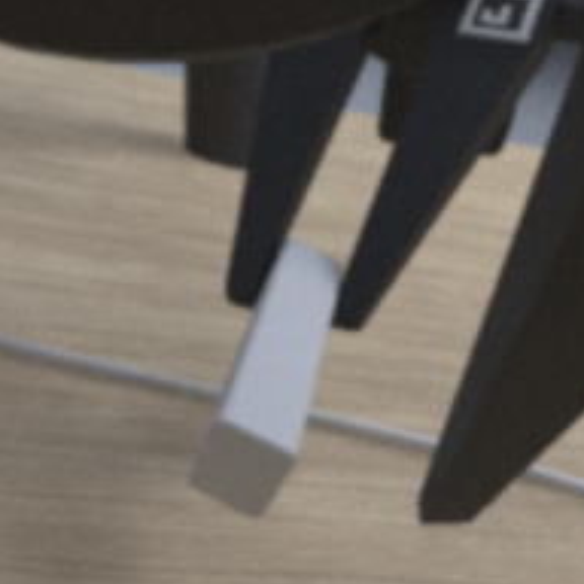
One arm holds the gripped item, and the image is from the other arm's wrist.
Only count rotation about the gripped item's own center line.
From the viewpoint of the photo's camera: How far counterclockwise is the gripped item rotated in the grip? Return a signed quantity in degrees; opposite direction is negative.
-19
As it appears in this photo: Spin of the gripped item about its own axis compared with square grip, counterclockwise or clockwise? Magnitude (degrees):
19° clockwise
